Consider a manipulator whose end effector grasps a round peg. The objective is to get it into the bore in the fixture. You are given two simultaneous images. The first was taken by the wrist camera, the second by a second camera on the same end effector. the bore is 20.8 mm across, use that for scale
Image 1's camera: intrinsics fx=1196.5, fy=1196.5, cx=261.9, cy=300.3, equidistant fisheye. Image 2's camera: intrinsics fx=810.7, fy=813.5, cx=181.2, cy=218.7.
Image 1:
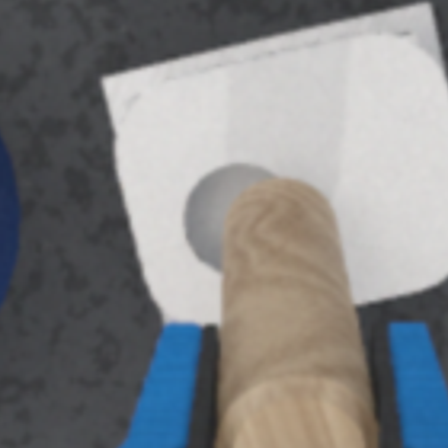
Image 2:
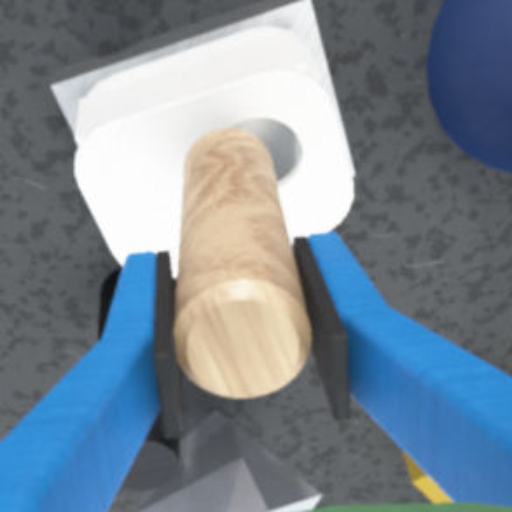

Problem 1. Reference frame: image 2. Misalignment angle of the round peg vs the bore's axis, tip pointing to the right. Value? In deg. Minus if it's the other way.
1.0
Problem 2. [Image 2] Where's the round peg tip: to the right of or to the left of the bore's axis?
left
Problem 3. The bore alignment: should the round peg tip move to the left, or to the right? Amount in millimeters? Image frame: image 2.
right, 7.1 mm
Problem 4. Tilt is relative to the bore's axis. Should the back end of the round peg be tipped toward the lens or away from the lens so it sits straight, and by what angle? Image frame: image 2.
Away from the lens, 12.2°
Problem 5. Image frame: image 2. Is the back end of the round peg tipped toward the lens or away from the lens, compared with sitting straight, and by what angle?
Toward the lens, 12.2°
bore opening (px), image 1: (240, 220)
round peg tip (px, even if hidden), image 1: (280, 227)
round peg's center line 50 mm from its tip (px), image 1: (291, 364)
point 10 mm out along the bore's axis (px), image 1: (238, 230)
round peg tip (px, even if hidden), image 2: (227, 167)
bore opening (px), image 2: (257, 157)
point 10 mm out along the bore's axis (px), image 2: (262, 181)
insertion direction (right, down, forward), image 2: [-0.04, -0.59, 0.81]
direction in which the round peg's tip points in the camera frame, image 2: [0.02, -0.41, 0.91]
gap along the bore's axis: 3.9 mm
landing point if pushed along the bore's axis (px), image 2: (226, 158)
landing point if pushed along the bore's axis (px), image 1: (280, 223)
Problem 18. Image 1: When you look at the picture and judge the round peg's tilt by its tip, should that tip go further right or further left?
The tip should go further right.
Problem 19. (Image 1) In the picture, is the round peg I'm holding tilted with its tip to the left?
Yes
